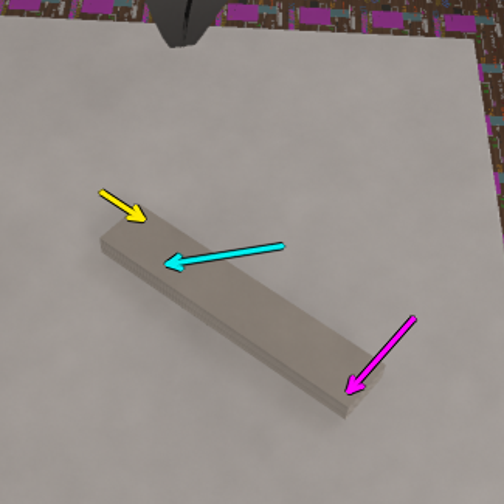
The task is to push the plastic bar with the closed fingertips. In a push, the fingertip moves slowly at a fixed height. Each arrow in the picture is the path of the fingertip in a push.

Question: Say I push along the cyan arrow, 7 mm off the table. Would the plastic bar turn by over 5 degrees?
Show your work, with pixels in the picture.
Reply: The push goes from [281, 246] to [167, 264].
In the picture, it goes mostly left.
The center of mass is at [236, 305].
The push's line passes above the center of mass.
Pushing left, above the center of mass, turns it counterclockwise.
Answer: Yes
